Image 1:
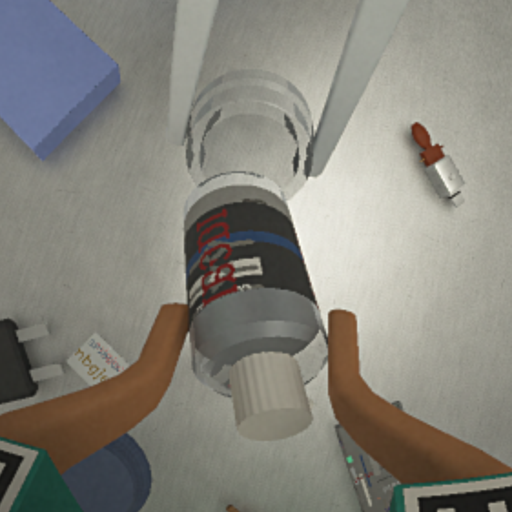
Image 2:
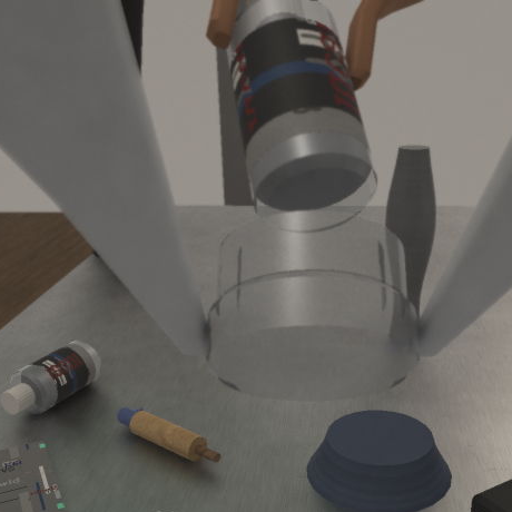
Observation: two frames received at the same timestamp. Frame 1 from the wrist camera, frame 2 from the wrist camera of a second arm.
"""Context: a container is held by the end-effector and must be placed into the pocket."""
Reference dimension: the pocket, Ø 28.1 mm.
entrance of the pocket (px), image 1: [249, 159]
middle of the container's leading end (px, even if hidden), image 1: [235, 208]
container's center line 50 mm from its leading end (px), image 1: [264, 375]
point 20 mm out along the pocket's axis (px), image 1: [247, 198]
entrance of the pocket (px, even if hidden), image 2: [310, 257]
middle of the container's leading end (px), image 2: [317, 202]
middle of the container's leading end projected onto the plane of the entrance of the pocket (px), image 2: [318, 271]
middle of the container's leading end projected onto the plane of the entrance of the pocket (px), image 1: [237, 177]
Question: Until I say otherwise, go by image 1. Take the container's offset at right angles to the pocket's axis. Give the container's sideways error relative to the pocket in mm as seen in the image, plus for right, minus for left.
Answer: -3 mm
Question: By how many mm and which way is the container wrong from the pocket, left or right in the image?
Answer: 3 mm left
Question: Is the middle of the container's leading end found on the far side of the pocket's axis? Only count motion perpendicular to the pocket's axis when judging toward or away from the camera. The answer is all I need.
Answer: yes
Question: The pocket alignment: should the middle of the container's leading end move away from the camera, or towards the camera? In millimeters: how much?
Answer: towards, 6 mm
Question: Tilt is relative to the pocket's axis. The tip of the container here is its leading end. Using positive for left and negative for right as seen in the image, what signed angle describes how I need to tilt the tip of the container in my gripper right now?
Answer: -9°
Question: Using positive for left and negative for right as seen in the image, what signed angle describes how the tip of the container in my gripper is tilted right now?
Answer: 9°
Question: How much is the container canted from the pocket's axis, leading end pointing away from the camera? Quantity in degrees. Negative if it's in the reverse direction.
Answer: -6
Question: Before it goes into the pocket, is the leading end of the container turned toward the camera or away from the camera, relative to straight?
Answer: toward
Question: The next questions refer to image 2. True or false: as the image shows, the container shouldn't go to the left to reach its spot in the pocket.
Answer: False
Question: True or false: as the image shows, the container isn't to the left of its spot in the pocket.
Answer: True
